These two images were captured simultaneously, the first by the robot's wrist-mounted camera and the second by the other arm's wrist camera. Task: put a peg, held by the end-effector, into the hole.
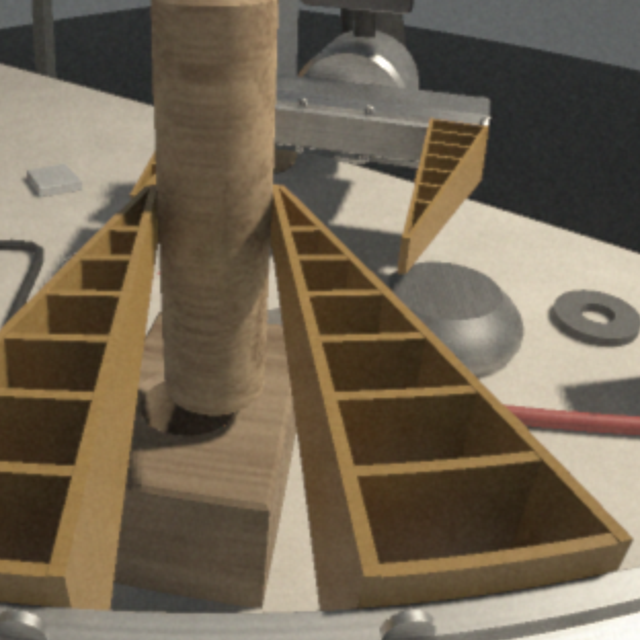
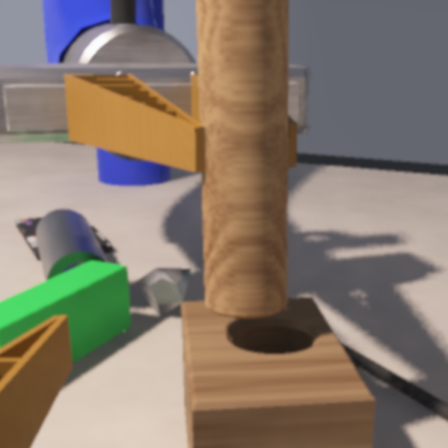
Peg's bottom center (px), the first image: x=214, y=385
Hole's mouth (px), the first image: x=187, y=399
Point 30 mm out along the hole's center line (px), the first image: x=185, y=312
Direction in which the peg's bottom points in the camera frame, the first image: [0.00, 0.91, 0.40]
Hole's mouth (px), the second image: x=273, y=335
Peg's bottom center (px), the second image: x=246, y=306
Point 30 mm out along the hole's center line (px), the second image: x=274, y=249
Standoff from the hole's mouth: 9.4 mm
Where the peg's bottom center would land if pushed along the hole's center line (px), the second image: x=246, y=332
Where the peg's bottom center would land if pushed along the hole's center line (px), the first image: x=214, y=411
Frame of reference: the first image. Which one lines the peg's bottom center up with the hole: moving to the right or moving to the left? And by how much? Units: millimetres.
7.7 mm left
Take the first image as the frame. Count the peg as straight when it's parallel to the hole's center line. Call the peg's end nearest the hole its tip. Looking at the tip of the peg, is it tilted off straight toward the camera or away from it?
Away
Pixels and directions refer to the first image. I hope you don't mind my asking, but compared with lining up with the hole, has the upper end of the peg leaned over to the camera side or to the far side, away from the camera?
Camera side
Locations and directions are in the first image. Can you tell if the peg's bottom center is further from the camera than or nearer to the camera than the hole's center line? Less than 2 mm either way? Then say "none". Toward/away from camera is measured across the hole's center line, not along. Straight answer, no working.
Nearer
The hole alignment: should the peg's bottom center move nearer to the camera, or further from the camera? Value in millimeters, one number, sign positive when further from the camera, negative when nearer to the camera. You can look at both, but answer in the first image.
5.5
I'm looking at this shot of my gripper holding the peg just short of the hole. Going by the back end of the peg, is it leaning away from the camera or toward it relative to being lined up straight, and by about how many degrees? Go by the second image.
Away from the camera, 2°
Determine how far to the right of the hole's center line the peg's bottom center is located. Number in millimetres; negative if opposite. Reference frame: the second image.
-9.1
